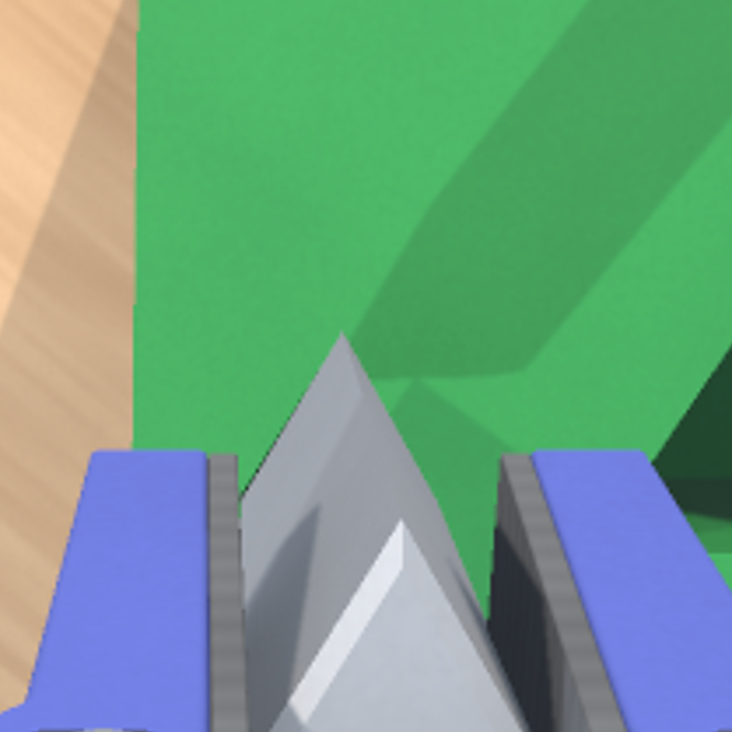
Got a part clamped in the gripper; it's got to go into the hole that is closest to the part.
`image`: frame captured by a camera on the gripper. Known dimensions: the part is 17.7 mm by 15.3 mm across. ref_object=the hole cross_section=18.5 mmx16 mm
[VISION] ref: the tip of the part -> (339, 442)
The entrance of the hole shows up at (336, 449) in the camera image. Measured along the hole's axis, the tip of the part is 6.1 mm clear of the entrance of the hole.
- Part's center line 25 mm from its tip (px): (351, 497)
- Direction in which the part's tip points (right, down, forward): [0.03, -0.26, 0.96]
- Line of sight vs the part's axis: 10°
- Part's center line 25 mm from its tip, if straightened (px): (357, 501)
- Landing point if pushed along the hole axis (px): (336, 430)
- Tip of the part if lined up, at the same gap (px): (339, 461)

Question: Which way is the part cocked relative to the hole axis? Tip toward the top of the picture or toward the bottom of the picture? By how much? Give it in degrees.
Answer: 1° down

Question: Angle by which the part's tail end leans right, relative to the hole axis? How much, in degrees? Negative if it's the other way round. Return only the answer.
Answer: -1

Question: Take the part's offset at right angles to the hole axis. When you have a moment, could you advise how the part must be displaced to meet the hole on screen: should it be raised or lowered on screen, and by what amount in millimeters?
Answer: Lowered, 1.7 mm

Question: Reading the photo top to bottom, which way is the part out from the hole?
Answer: Toward the top
